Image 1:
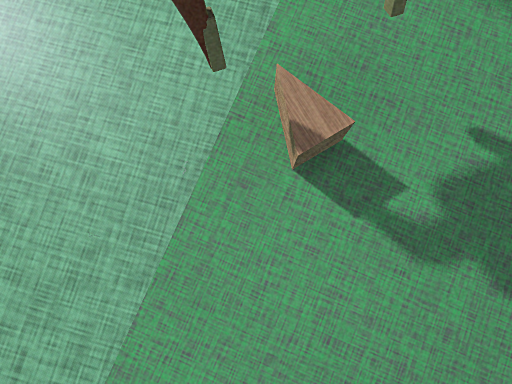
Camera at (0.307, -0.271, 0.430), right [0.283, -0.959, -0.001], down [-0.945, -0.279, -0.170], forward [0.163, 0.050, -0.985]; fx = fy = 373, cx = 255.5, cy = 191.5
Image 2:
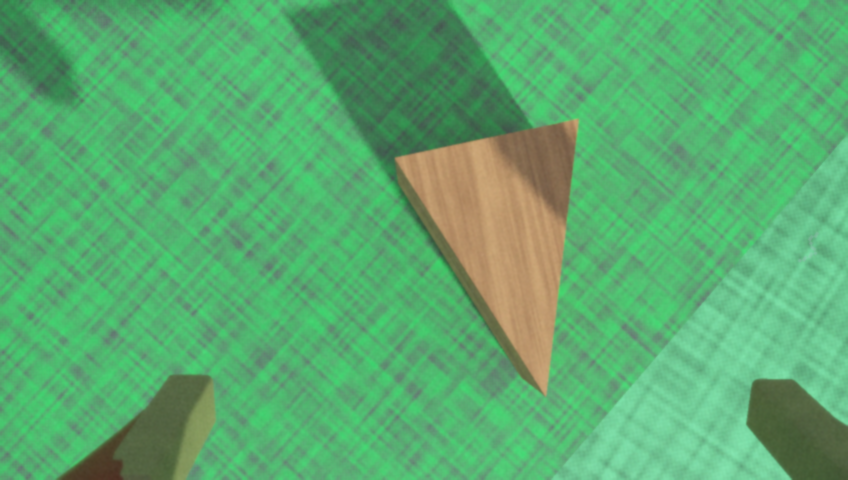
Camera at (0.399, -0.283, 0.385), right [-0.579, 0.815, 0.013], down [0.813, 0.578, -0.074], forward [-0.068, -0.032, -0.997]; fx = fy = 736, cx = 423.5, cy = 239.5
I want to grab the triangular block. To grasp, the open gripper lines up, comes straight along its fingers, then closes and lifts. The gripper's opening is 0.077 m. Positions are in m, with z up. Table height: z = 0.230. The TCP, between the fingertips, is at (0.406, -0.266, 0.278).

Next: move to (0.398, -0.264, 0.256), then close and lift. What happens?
It's held firmly, and lifts cleanly.

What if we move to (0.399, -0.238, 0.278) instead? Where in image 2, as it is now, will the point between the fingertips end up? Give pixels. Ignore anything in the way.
(668, 469)
